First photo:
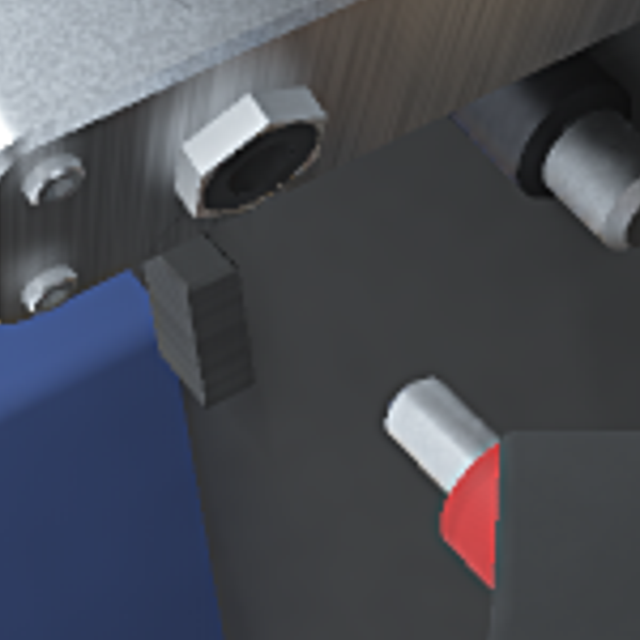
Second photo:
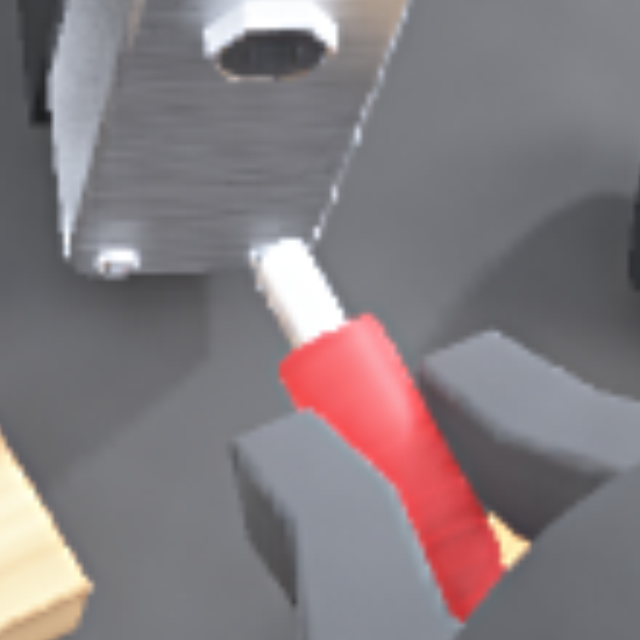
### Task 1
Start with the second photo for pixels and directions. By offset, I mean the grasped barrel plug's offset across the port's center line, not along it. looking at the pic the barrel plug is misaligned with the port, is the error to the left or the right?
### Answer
to the left

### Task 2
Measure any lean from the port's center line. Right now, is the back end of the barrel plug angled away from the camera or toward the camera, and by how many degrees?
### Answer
Away from the camera, 5 degrees

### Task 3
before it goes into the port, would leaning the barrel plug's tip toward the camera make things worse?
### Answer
yes

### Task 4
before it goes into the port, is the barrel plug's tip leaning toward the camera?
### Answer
yes

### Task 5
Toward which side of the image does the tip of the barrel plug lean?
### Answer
Left

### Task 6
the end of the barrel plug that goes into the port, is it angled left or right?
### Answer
left
